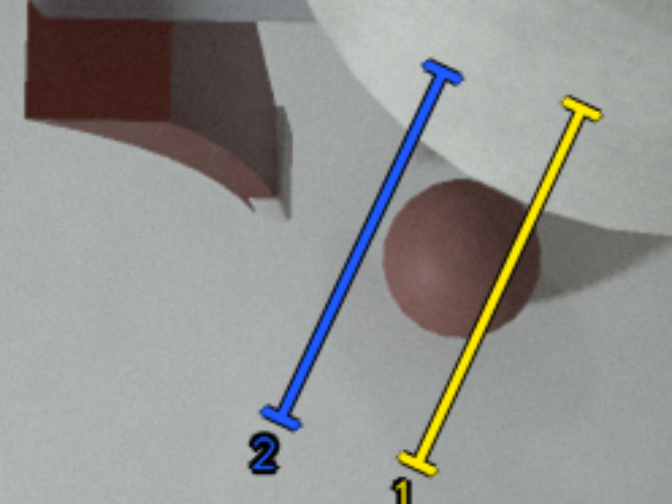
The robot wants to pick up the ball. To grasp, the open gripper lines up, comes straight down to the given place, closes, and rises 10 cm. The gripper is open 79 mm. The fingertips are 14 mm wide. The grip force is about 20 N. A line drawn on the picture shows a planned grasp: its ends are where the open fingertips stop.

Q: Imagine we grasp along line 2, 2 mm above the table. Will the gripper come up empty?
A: Yes
